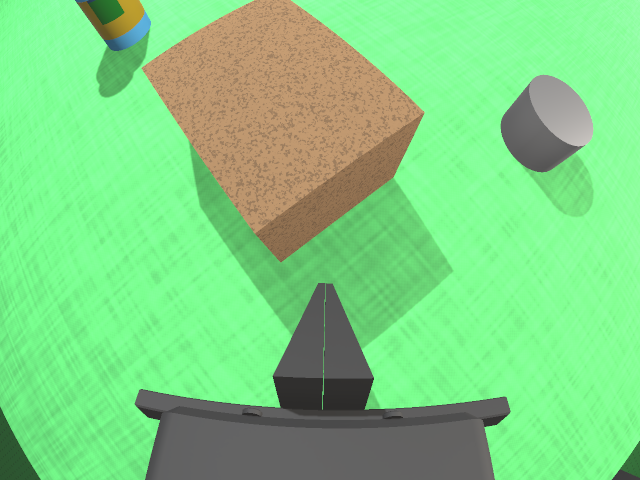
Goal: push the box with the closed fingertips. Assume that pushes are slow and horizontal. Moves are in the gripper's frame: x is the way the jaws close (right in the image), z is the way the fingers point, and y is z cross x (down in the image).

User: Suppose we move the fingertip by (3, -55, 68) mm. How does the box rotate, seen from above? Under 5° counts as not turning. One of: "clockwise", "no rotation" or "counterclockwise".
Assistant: counterclockwise

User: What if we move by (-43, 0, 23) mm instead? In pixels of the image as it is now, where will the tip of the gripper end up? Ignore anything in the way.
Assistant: (223, 251)

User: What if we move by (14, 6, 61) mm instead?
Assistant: (354, 216)
